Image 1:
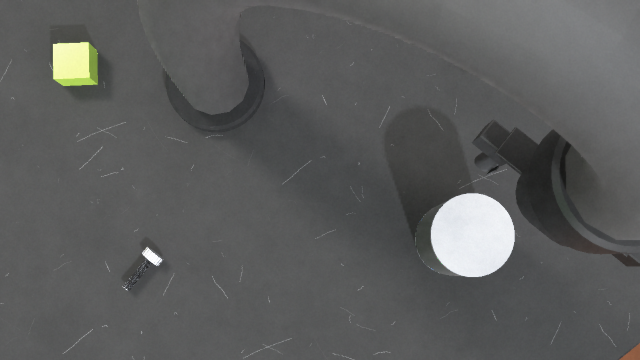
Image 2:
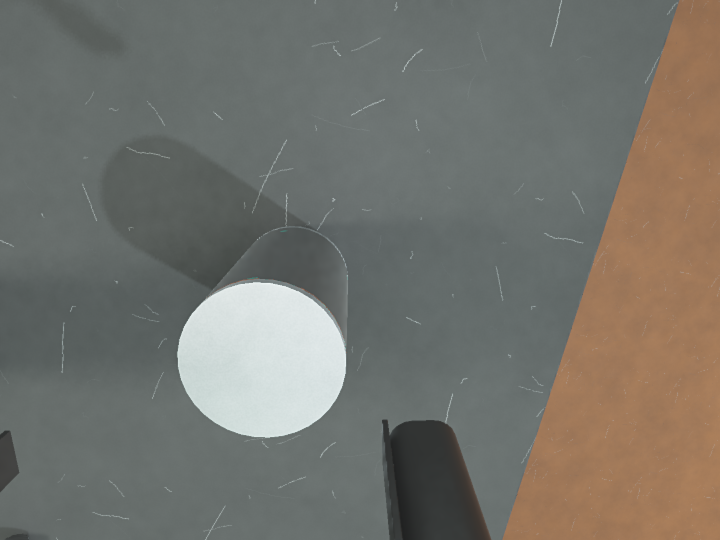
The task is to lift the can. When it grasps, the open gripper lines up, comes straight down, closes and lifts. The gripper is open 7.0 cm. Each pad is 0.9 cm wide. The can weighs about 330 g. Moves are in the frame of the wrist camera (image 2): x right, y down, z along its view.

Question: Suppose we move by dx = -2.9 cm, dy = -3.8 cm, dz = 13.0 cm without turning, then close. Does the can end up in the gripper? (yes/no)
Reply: no

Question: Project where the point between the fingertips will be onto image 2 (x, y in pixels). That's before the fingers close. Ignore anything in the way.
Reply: [224, 259]

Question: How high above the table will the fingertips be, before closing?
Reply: 8.8 cm
